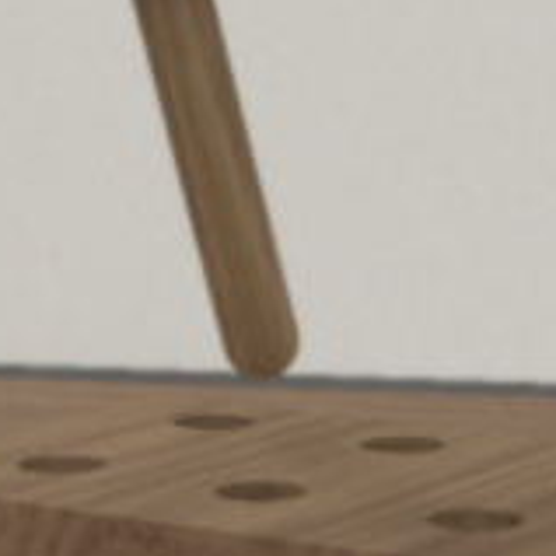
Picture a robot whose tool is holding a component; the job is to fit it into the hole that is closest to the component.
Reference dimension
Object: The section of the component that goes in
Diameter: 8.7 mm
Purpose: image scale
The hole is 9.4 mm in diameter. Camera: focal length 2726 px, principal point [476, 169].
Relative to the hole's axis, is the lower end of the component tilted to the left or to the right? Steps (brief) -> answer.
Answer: Lower end at [270, 376]
30 mm back along its center line: [205, 125]
If it were straight, that would be at [271, 111]
The difference has a component of 65.3 px to the left
At about 9.05 px/mm, that's 65.3 / 9.05 = 7.2 mm
Its tail end leans asin(7.2 / 30) = 14° that way, so its lower end points to the right
So: right
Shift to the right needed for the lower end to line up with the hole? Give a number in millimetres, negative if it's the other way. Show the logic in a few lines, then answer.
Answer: Lower end at [270, 376], hole at [213, 421]
Gap along the axis ≈ 5.2 mm
Pushed straight in, it lands at [270, 421]
Its miss has a component of 56.3 px to the right
Scale that way ≈ 8.89 px/mm
Offset = 56.3 / 8.89 = 6.3 mm
So: -6.3
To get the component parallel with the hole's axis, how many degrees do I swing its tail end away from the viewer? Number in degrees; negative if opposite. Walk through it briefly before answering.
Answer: If it were straight, the component would be seen about 80° from end-on
It's seen about 71° from end-on
Its tail end leans 80 - 71 = 9° toward the viewer, so its lower end points away from the viewer
So: 9
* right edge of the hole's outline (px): [255, 421]
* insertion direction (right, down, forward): [-0.01, 1.00, 0.10]
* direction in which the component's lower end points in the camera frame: [0.22, 0.94, 0.27]
